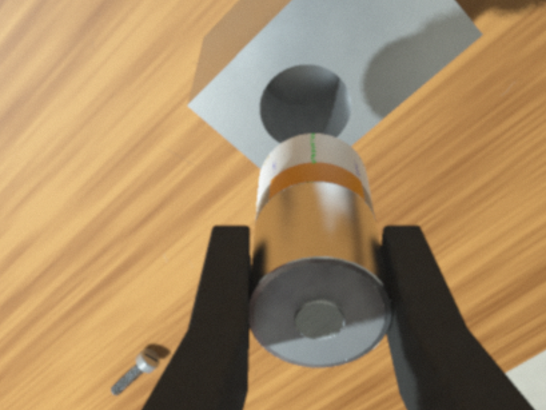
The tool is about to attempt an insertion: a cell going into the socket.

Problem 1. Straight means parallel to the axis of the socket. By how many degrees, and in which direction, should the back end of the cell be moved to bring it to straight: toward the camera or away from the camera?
2°, away from the camera
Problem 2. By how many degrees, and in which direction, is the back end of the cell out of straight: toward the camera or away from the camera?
2°, toward the camera
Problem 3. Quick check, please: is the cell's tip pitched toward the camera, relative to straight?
No
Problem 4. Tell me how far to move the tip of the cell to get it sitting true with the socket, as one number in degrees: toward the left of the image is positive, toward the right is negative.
2°
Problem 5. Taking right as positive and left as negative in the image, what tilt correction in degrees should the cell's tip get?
-2°
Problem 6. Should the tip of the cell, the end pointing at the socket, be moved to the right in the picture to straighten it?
No
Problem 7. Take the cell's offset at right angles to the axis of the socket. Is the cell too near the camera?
No
